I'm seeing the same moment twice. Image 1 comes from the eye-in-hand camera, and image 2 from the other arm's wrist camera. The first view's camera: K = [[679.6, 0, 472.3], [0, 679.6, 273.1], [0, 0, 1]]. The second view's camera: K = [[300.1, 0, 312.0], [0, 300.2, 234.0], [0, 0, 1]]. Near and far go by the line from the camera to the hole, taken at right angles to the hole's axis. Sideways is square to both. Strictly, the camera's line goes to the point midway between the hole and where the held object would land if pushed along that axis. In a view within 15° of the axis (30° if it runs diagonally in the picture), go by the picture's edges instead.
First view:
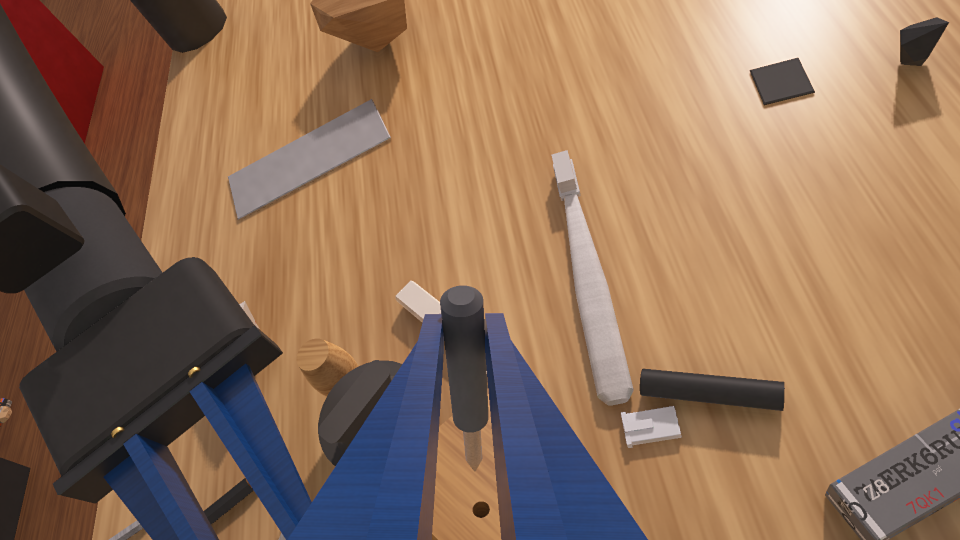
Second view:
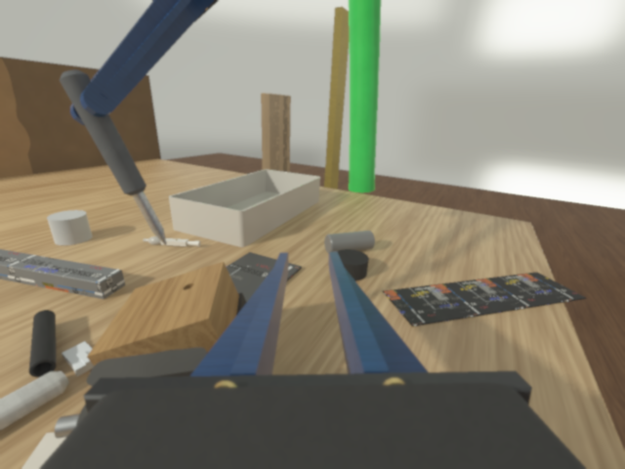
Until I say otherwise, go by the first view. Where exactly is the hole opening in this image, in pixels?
(481, 509)
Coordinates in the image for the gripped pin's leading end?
(474, 470)
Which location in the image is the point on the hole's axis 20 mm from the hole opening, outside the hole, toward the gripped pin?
(476, 481)
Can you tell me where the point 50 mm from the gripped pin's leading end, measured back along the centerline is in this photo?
(467, 377)
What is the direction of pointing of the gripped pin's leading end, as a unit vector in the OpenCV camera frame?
[0.04, 0.71, 0.70]
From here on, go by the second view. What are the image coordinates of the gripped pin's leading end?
(166, 244)
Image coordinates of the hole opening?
(188, 286)
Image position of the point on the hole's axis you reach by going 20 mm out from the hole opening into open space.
(172, 256)
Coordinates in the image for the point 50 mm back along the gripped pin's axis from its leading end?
(113, 150)
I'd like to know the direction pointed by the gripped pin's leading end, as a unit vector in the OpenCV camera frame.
[0.29, 0.88, 0.38]
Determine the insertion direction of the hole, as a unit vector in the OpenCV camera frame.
[0.26, 0.87, 0.41]
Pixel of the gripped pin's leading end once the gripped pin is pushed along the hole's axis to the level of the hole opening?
(188, 286)
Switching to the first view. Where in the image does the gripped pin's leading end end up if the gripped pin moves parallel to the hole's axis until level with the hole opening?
(481, 509)
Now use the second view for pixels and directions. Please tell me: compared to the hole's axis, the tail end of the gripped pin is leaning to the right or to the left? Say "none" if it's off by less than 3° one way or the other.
none
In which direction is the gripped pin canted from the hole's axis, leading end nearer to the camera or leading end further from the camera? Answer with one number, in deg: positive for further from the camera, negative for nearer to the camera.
-2
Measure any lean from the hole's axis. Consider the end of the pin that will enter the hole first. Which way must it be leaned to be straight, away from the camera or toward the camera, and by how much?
Away from the camera, 2°
